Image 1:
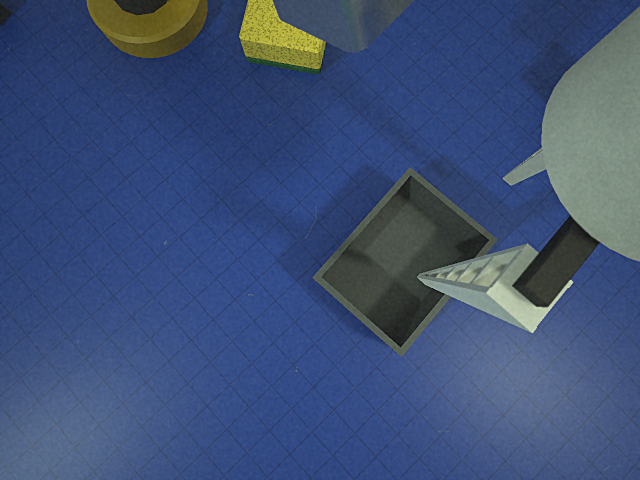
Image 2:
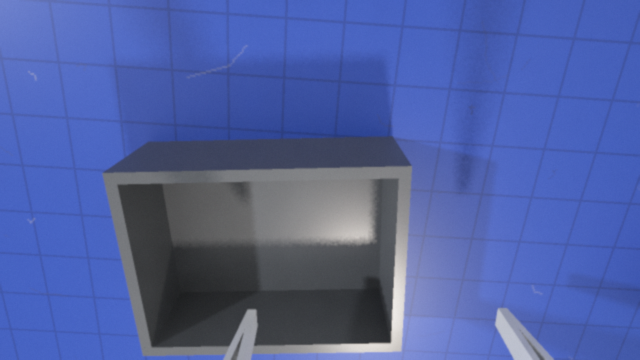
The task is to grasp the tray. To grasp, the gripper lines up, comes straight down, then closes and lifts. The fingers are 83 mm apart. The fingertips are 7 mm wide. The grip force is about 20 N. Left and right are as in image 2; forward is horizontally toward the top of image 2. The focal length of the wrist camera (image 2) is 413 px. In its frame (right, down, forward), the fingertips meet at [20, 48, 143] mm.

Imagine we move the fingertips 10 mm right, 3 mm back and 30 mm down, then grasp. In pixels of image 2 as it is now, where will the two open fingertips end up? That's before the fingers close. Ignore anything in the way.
[291, 276] and [491, 275]

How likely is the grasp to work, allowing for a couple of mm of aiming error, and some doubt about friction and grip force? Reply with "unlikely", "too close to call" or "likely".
likely

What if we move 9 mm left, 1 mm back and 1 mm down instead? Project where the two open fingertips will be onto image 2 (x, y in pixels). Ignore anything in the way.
[232, 320] and [470, 318]

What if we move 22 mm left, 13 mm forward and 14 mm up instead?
[176, 314] and [449, 312]

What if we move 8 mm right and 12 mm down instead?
[281, 296] and [503, 294]

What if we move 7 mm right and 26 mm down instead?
[283, 275] and [488, 274]
